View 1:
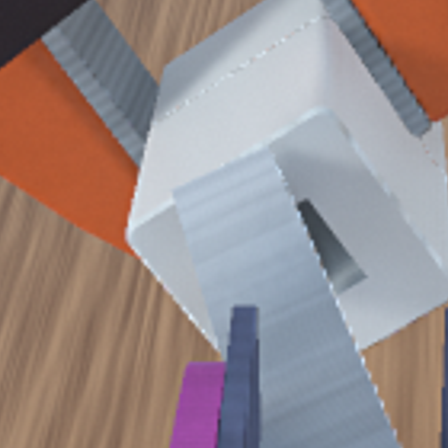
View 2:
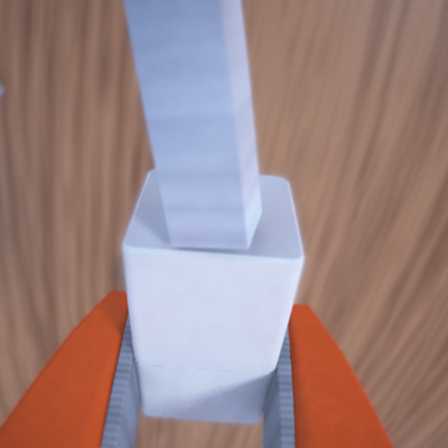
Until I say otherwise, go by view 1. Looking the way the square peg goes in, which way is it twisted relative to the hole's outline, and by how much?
Clockwise, 12°

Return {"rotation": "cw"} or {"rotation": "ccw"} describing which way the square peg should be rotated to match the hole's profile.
{"rotation": "ccw"}

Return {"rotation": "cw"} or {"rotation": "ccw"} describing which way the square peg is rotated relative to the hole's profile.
{"rotation": "cw"}

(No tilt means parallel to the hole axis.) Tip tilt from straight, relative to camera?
3° away from the camera.

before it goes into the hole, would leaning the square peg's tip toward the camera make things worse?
no

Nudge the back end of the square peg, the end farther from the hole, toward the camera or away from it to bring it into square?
Away from it

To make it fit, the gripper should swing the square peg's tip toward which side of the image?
Right

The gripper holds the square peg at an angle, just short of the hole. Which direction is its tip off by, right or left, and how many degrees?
Left, 11 degrees

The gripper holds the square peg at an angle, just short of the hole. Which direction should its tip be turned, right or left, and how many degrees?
Right, 11 degrees

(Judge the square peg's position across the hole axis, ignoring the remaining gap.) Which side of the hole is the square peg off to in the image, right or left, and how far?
Left, 4.5 mm

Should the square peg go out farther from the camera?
Yes

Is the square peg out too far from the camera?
No

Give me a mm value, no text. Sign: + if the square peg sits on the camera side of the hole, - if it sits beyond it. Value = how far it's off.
4.7
